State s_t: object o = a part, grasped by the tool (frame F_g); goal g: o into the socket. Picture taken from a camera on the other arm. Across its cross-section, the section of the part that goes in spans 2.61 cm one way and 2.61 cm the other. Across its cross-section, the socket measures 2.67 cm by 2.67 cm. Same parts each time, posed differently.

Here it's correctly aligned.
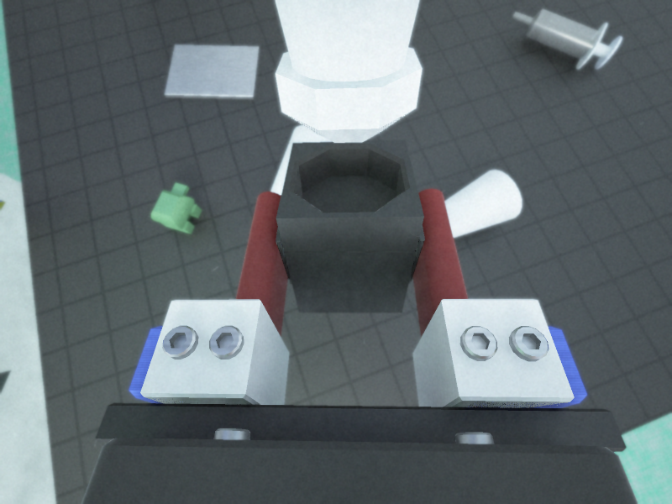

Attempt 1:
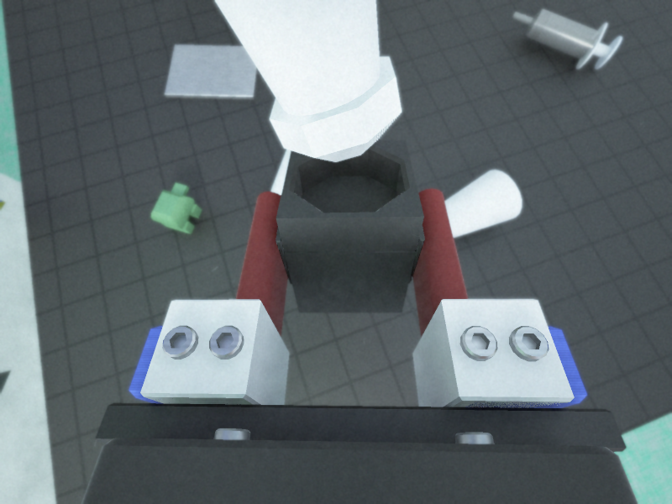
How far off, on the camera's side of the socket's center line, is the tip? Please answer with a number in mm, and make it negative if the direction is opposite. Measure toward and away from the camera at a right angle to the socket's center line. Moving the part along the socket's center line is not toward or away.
-2.1
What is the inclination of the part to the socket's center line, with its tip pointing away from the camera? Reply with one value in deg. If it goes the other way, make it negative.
+0.6
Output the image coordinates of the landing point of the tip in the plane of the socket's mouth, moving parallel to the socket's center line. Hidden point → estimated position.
(347, 169)
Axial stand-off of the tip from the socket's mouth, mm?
7.4 mm

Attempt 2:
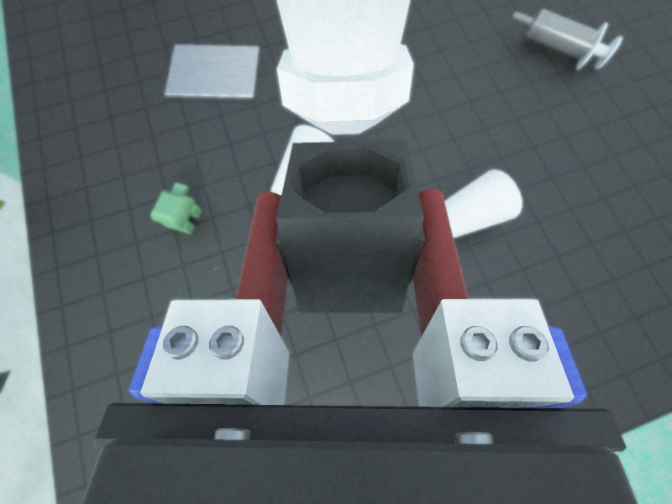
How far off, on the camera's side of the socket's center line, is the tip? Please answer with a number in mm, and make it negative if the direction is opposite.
-5.3
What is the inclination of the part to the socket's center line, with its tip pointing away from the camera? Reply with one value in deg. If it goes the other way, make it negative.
0.0
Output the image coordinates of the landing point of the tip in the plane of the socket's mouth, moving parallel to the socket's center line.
(346, 162)
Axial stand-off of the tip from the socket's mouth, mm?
11.5 mm

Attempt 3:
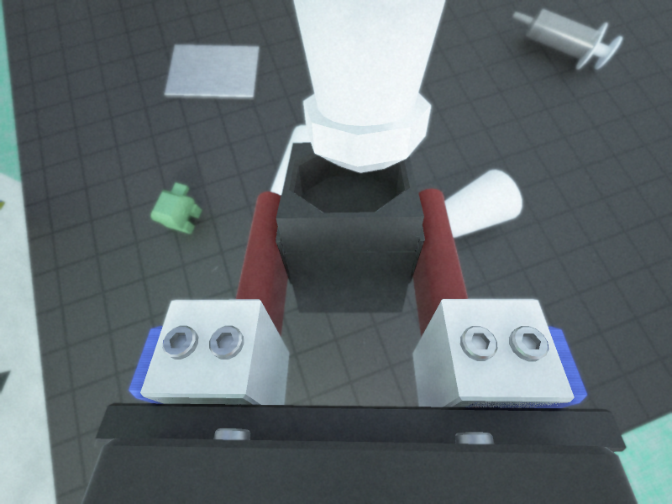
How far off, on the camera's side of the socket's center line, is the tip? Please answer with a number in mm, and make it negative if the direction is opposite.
-4.2
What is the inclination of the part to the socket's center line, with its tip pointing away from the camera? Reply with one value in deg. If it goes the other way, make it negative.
0.0
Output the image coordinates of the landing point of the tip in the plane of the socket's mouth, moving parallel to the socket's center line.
(363, 164)
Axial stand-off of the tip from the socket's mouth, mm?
2.6 mm

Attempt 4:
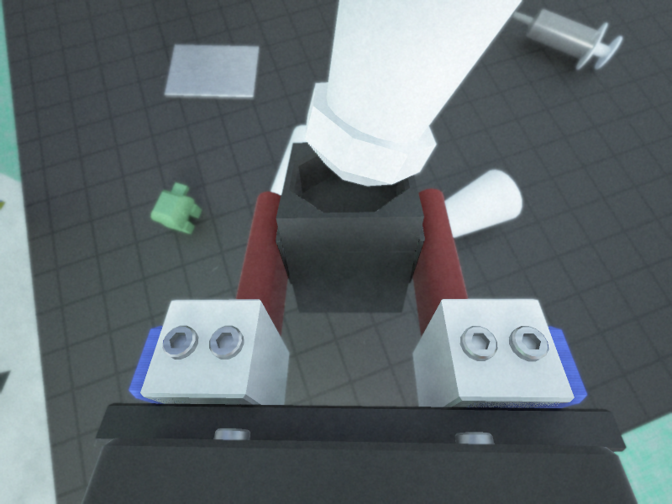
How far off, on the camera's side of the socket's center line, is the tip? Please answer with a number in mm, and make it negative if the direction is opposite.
+1.7
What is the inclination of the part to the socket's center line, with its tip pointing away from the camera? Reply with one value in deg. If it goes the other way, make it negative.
-0.7
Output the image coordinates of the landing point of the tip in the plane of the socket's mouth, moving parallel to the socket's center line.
(354, 178)
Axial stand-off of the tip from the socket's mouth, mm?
3.7 mm

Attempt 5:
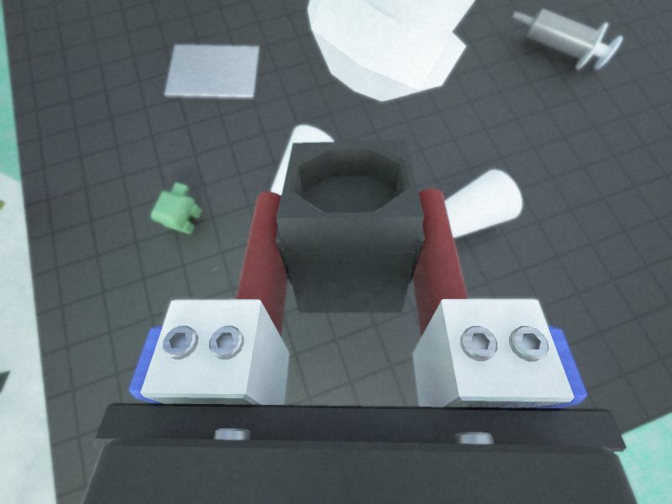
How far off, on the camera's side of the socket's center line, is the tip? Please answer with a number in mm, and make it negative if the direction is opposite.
-0.6
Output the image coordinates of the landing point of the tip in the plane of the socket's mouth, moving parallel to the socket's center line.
(360, 172)
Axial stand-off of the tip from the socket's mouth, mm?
21.7 mm

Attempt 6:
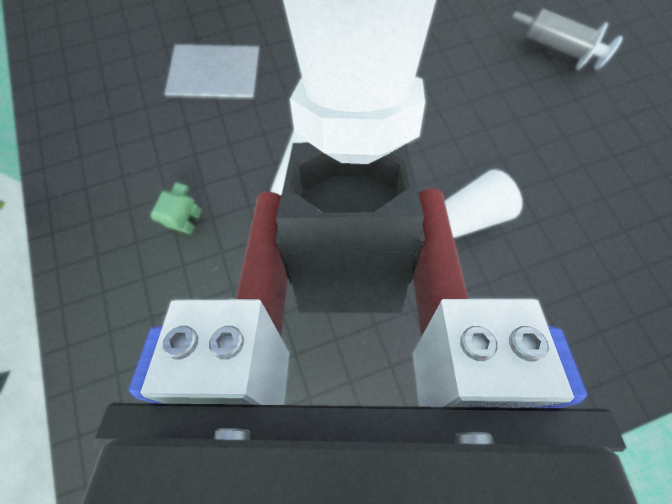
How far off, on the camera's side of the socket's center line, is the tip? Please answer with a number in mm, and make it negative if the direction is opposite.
-1.0
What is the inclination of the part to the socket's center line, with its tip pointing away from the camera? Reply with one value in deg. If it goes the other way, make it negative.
0.0
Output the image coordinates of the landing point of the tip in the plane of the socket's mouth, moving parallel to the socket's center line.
(357, 171)
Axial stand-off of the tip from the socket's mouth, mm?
6.9 mm

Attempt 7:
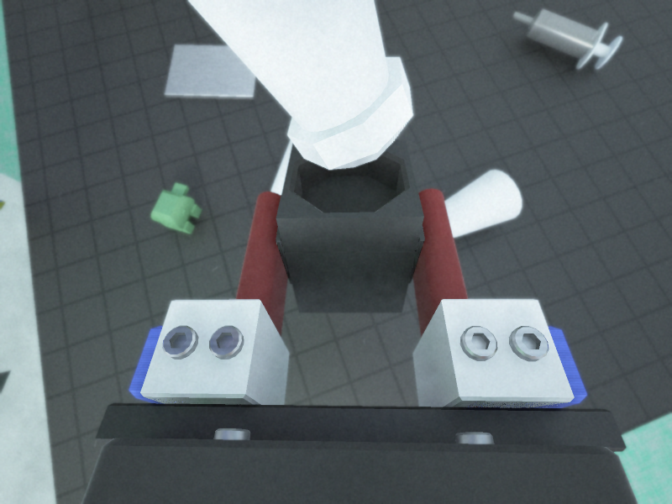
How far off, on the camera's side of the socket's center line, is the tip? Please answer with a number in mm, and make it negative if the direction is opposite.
-3.5
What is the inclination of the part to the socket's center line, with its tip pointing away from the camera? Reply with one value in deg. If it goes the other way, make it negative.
+5.6
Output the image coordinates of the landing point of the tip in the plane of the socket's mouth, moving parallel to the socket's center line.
(364, 166)
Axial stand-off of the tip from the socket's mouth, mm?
6.0 mm
